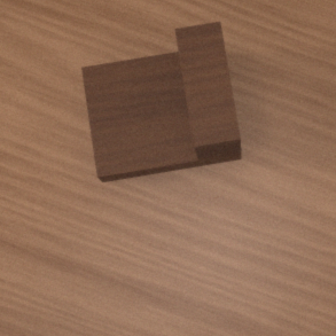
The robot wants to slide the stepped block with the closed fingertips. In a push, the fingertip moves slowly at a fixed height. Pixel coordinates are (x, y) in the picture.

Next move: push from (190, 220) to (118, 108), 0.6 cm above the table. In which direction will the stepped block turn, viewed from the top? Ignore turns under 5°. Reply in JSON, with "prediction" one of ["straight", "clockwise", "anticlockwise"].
{"prediction": "clockwise"}
